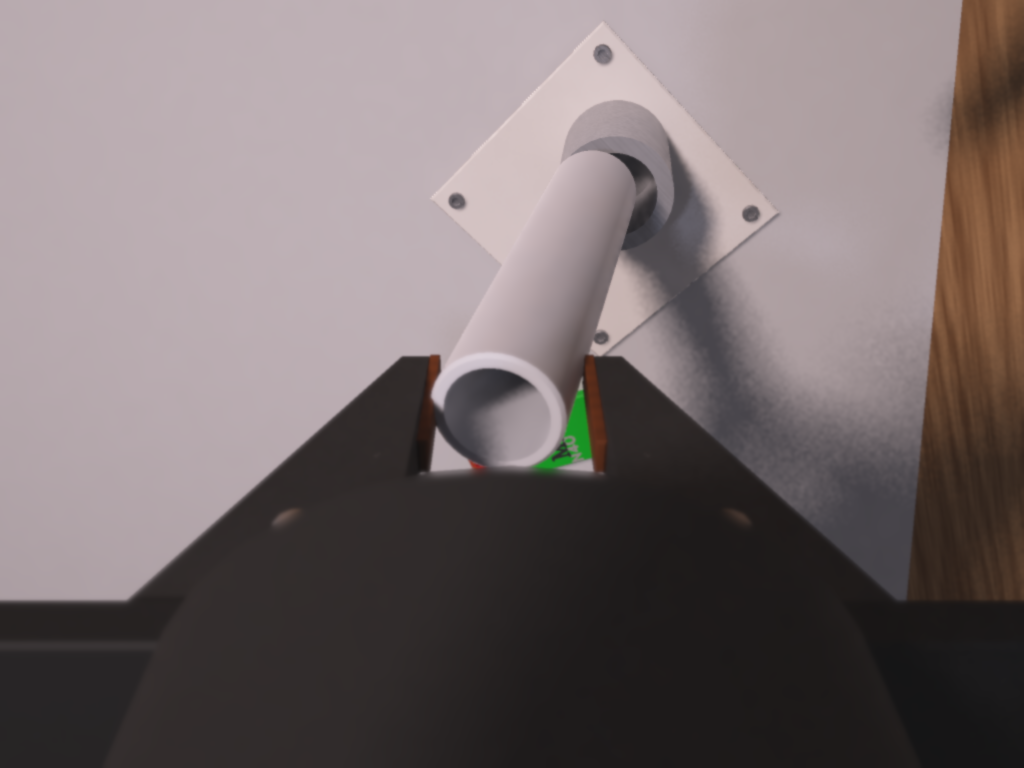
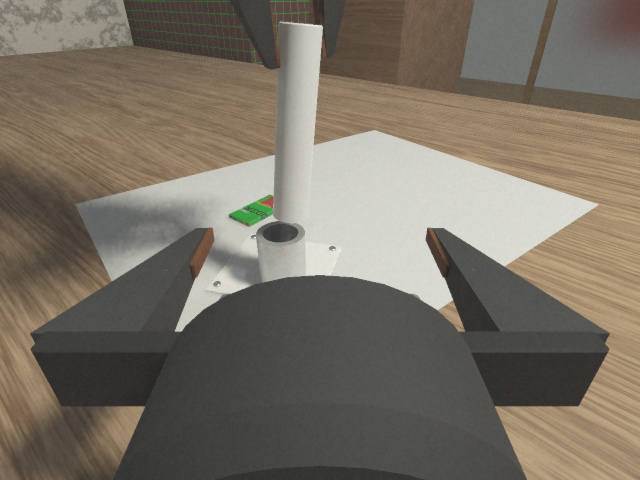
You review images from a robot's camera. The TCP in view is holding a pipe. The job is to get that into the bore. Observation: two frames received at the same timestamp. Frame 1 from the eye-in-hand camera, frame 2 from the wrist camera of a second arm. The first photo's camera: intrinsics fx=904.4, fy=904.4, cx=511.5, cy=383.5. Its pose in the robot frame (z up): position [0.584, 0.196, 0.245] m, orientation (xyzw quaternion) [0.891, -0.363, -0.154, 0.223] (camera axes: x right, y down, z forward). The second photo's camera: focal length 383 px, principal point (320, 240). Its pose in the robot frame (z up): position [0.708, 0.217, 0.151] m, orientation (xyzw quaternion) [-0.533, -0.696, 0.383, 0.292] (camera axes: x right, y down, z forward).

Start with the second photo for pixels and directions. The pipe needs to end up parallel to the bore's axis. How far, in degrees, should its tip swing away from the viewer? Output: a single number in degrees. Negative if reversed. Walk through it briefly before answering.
Tip at (290, 215)
50 mm back along its center line: (295, 123)
If it were straight, that would be at (285, 124)
The difference has a component of 1.4 px away from the viewer
At about 0.58 px/mm, that's 1.4 / 0.58 = 2.4 mm
Its rear end leans asin(2.4 / 50) = 3° that way, so its tip points toward the viewer
Answer: 3
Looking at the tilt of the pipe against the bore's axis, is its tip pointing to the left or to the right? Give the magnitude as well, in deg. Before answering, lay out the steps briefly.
Tip at (290, 215)
50 mm back along its center line: (295, 123)
If it were straight, that would be at (285, 124)
The difference has a component of 9.8 px to the right
At about 2.06 px/mm, that's 9.8 / 2.06 = 4.8 mm
Its rear end leans asin(4.8 / 50) = 6° that way, so its tip points to the left
Answer: left, 6°
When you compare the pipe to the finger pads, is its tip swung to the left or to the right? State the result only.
left
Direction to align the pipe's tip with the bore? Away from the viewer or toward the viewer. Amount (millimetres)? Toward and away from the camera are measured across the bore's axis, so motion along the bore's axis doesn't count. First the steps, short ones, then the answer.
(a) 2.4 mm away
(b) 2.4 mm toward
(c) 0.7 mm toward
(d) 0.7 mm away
The second photo: tip at (290, 215), bore at (280, 232)
The first photo: tip at (592, 193), bore at (613, 195)
Let g be the gap along the axis, d the offset away from the second photo's camera, and s the offset to the right in the second photo
s ≈ 6.1 mm
In the second photo it looks 9.3 mm out along the axis: 0.86 g + 0.52 d - 0.01 s = 9.3
In the first photo it looks -0.4 mm out along the axis: 0.32 g + 0.87 d - 0.37 s = -0.4
Solving: g = 12.3 mm, d = -2.4 mm
Answer: a
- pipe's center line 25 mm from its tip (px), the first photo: (575, 234)
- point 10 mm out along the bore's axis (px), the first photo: (613, 210)
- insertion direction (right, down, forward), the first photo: [0.11, -0.51, 0.85]
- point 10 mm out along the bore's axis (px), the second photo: (279, 217)
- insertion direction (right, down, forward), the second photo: [0.00, 0.84, 0.54]
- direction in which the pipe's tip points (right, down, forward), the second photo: [-0.09, 0.87, 0.48]
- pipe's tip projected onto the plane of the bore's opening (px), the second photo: (291, 234)
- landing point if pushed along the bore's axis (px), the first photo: (594, 175)
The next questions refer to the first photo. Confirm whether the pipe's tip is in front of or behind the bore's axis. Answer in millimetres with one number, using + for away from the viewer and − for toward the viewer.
-4.5
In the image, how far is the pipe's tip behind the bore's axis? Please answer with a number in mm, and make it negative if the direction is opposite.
-4.5
